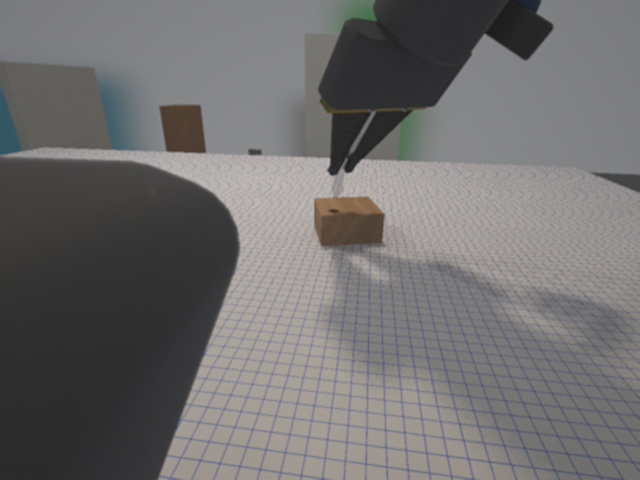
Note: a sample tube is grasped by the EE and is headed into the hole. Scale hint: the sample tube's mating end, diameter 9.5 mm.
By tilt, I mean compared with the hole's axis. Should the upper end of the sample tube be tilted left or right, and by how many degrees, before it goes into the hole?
Left, 7 degrees
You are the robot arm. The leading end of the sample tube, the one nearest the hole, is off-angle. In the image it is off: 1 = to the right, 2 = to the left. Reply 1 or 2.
2
